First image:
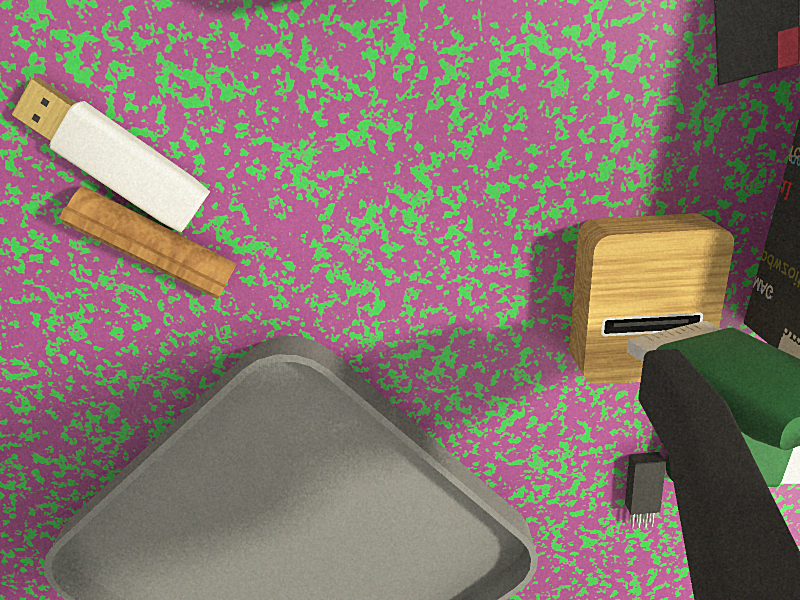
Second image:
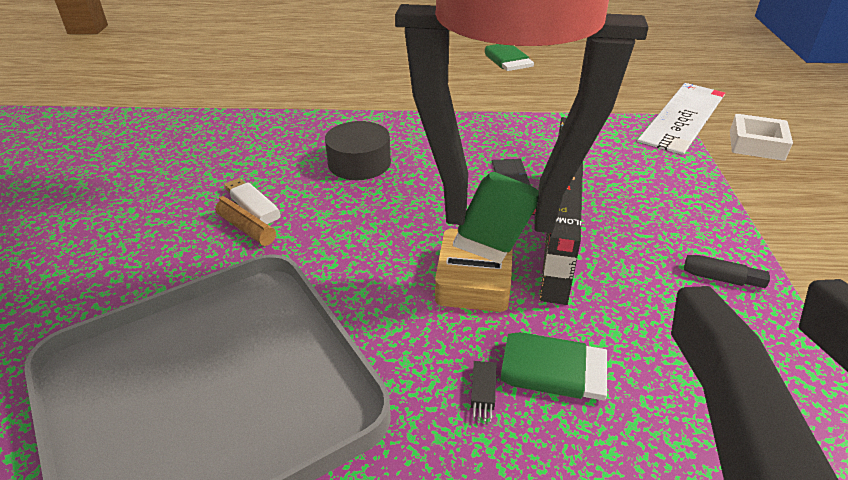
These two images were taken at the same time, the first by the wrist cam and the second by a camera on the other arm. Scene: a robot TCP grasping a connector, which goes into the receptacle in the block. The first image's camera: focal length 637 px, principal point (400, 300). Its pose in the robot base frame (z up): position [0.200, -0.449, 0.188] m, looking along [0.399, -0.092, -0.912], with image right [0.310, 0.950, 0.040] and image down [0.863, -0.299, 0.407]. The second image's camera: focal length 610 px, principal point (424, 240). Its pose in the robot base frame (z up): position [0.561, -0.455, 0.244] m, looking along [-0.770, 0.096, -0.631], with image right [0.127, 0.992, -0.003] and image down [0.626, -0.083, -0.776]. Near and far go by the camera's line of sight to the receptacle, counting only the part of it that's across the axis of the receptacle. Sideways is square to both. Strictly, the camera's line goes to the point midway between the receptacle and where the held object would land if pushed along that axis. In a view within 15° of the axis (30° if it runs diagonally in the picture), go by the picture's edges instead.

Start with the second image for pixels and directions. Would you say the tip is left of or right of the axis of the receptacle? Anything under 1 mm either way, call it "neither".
right
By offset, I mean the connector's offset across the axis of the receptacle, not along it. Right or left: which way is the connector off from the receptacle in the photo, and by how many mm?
Right, 1 mm
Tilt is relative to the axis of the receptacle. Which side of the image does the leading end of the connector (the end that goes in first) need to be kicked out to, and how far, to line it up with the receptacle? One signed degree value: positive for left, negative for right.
-19°
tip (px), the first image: (666, 335)
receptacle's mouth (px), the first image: (652, 324)
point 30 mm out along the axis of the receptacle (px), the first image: (697, 374)
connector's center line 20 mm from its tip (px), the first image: (720, 365)
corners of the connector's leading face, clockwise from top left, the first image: (627, 339), (705, 320), (703, 332), (626, 352)
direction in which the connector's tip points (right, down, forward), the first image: [-0.37, -0.35, 0.86]
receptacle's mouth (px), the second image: (474, 263)
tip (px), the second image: (476, 252)
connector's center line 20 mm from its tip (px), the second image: (491, 226)
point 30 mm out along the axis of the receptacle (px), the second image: (476, 220)
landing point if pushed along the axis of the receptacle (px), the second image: (476, 263)
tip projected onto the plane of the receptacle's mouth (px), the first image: (656, 324)
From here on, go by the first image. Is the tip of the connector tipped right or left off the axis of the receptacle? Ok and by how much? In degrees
15° left
